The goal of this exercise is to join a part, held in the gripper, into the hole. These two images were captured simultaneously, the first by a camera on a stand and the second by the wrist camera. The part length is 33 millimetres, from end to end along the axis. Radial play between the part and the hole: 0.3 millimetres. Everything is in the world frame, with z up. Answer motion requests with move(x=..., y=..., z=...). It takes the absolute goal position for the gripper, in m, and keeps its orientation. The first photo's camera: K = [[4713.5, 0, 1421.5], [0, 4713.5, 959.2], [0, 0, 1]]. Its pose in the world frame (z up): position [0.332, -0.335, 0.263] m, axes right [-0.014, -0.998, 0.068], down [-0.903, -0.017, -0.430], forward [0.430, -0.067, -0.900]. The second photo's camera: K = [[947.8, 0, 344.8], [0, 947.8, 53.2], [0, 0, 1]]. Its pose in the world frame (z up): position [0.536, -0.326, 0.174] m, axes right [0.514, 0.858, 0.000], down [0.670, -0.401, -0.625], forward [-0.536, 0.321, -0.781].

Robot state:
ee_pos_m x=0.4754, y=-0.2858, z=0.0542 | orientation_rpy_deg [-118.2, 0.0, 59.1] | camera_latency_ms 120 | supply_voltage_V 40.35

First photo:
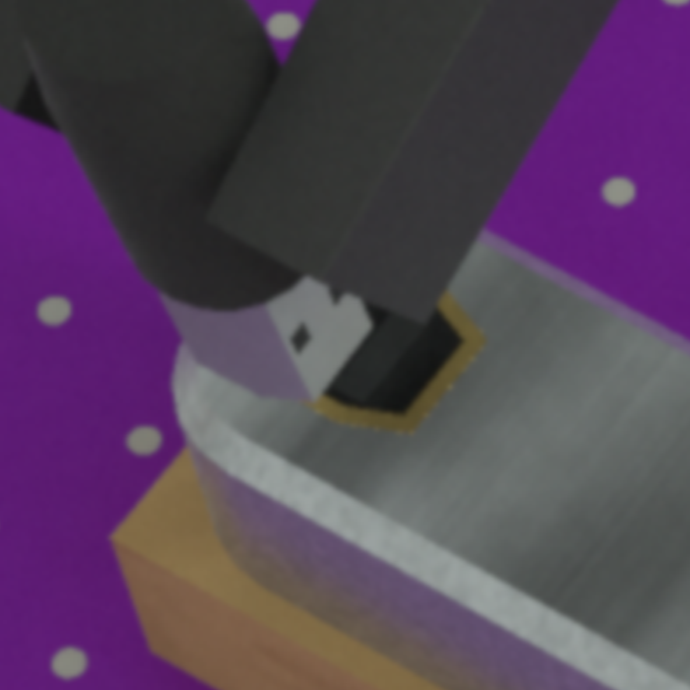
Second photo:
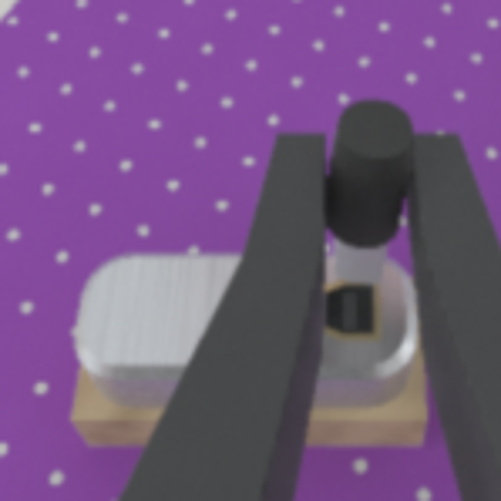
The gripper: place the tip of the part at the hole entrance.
move(x=0.4792, y=-0.2894, z=0.0476)

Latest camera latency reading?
120 ms
